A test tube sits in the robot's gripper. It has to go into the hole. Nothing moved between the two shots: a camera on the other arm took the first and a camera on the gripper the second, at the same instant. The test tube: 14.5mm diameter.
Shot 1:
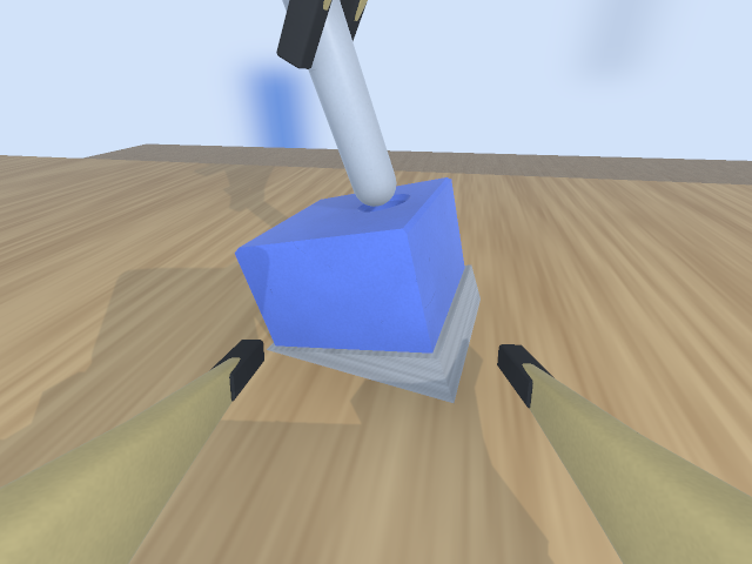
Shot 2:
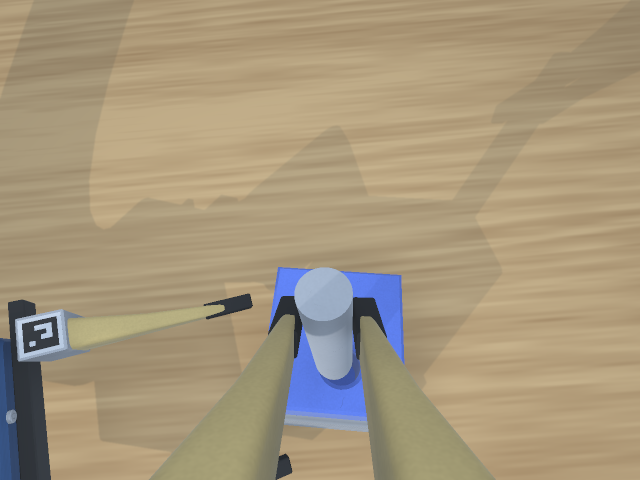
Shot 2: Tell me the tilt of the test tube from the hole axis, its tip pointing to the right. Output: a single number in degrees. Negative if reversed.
3
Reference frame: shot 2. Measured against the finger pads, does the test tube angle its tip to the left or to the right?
right
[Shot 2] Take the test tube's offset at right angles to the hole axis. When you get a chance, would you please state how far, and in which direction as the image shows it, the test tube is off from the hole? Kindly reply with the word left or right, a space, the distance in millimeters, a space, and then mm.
left 2.8 mm
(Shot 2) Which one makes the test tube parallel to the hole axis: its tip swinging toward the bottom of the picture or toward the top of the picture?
up
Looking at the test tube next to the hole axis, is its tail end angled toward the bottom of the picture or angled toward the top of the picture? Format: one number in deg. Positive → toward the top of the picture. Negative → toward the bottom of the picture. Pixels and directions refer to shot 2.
5
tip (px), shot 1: (381, 204)
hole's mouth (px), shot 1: (383, 202)
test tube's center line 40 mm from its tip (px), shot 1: (336, 75)
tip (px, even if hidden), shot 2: (334, 364)
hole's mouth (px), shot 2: (341, 364)
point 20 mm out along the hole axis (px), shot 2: (343, 354)
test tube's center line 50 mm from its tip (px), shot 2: (327, 319)
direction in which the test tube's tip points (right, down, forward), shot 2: [0.07, 0.55, 0.83]
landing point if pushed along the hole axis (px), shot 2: (334, 364)
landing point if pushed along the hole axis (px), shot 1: (381, 205)
